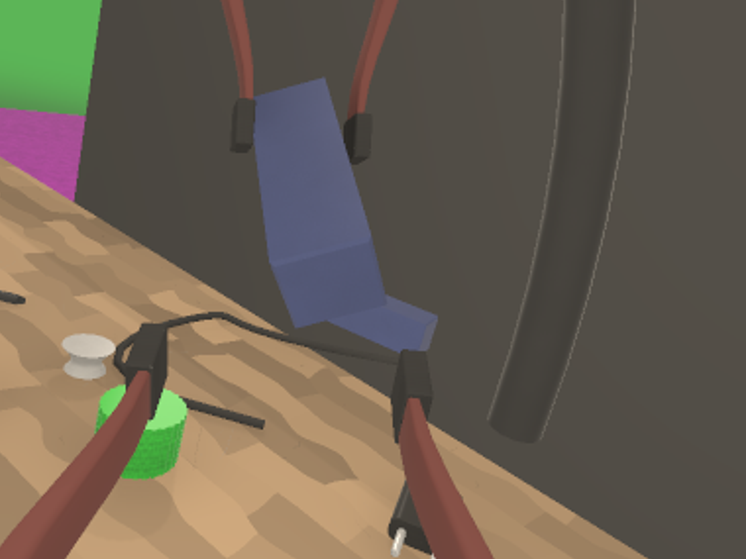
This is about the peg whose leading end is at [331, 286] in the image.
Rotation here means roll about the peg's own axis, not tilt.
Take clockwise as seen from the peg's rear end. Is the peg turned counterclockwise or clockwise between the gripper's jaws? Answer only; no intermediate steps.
clockwise
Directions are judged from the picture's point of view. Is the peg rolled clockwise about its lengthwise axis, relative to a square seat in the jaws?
no
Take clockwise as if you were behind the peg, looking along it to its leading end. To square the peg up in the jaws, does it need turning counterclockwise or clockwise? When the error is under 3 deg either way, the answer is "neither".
counterclockwise
